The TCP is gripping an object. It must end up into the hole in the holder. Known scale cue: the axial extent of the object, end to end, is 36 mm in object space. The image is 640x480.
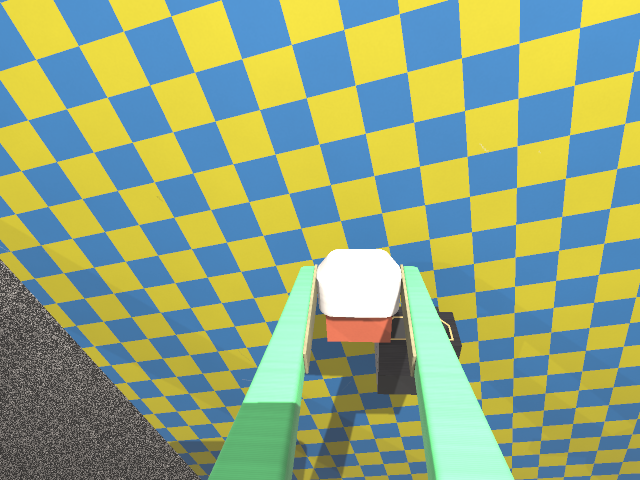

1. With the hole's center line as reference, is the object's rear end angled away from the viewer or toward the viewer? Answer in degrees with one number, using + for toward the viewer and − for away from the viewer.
0
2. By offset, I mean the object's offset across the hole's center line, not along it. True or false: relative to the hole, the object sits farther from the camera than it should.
False
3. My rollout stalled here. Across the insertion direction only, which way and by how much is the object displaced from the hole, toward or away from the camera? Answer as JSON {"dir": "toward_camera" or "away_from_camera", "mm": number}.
{"dir": "toward_camera", "mm": 4.8}
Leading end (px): [358, 331]
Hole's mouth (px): [417, 328]
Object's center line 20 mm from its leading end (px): [358, 293]
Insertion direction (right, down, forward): [0.06, 0.81, 0.58]
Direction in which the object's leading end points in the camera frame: [0.06, 0.82, 0.57]
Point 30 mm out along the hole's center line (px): [424, 267]
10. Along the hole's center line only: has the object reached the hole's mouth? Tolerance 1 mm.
Yes
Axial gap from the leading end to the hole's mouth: 0.2 mm
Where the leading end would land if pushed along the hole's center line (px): [358, 332]
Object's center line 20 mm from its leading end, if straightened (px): [358, 293]
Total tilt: 0°
